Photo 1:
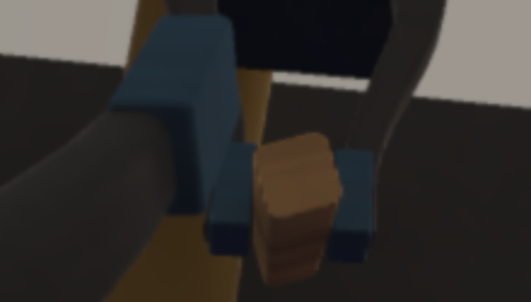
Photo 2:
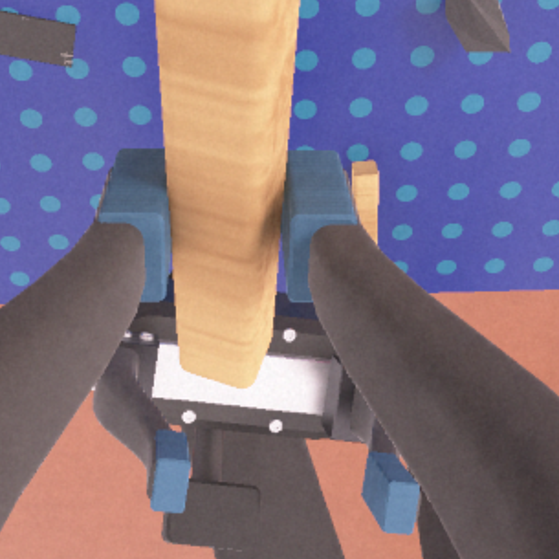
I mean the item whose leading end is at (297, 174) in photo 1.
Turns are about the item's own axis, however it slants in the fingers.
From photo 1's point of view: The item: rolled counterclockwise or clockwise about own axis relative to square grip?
Counterclockwise

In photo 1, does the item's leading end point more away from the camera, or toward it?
Toward

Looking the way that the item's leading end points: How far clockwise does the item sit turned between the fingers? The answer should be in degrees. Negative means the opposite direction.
19

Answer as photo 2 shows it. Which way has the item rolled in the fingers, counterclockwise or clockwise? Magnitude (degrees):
Clockwise, 19°

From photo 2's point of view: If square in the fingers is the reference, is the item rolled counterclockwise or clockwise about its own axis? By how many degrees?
Clockwise, 19°
